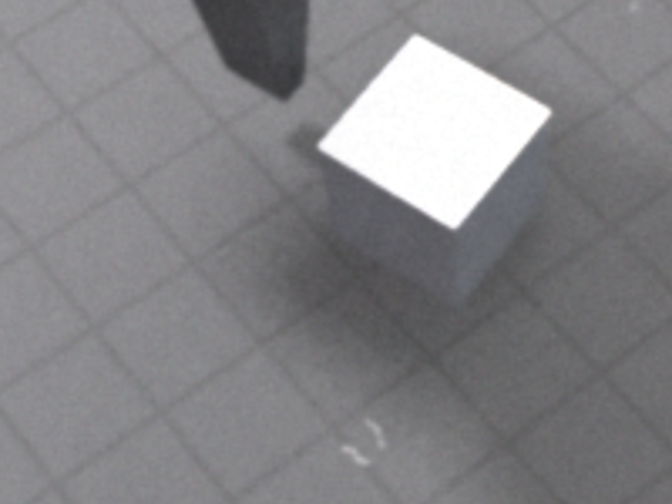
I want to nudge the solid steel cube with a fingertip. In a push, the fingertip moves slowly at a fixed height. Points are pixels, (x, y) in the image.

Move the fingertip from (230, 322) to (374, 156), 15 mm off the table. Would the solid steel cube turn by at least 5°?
Yes
